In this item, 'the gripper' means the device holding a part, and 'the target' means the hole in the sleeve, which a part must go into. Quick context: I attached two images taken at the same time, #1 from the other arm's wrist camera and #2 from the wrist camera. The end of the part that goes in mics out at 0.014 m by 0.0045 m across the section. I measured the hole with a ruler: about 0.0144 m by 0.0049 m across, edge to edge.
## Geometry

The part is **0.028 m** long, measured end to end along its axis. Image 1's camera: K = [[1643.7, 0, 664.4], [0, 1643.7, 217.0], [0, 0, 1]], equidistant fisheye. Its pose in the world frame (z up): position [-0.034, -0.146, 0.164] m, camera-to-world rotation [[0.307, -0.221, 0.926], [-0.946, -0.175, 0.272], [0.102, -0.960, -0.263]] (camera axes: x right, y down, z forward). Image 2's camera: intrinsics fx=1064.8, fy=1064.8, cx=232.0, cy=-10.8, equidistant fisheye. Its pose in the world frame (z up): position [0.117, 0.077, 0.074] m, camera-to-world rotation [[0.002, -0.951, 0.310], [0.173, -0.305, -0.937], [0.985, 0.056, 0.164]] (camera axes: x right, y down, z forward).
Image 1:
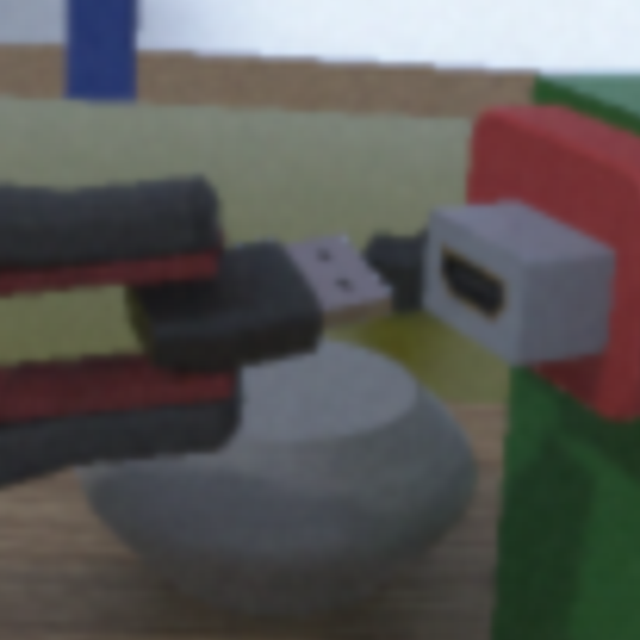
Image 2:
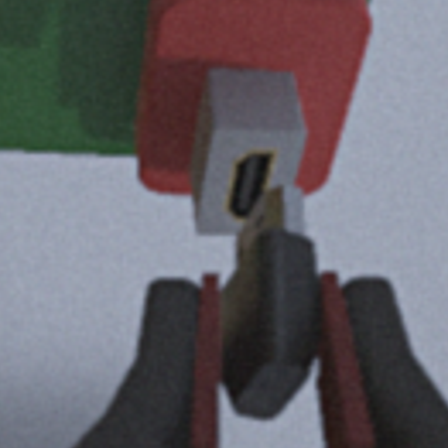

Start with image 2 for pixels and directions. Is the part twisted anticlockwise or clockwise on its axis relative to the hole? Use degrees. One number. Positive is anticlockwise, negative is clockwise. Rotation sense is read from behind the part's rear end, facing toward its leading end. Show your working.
Across its leading end, its midline runs from (249,213) to (280,222)
Matched to the hole, that would run from (247,216) to (281,219)
So it's rolled about 15° clockwise
Answer: -15
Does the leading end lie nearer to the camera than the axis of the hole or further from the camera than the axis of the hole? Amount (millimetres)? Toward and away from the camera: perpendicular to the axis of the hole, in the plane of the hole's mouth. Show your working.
Image 2: leading end at (264,218), hole at (248,186)
Image 1: leading end at (367,279), hole at (471,285)
Let g be the gap along the axis, d the offset away from image 2's camera, and s the offset to the right in image 2
s ≈ 1.5 mm
In image 2 it looks 4.5 mm out along the axis: 0.74 g + 0.67 d = 4.5
In image 1 it looks 12.3 mm out along the axis: 0.87 g - 0.5 d - 0.05 s = 12.3
Solving: g = 11.1 mm, d = -5.5 mm
Answer: 5.5 mm nearer
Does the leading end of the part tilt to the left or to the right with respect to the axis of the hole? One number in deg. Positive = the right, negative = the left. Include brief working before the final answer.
Leading end at (264,218)
20 mm back along its center line: (268,337)
If it were straight, that would be at (284,342)
The difference has a component of 14.6 px to the left
At about 8.38 px/mm, that's 14.6 / 8.38 = 1.7 mm
Its rear end leans asin(1.7 / 20) = 5° that way, so its leading end points to the right
Answer: 5
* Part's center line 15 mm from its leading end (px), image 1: (249,303)
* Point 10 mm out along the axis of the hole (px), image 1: (397,293)
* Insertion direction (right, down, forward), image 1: [0.80, -0.08, 0.60]
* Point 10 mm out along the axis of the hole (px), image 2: (256,239)
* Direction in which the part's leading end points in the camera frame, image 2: [0.00, -0.55, 0.83]
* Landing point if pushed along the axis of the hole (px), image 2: (255,158)
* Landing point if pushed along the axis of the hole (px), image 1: (447,270)
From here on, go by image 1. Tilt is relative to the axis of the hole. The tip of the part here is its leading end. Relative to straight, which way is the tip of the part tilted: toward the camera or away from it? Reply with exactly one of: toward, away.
toward
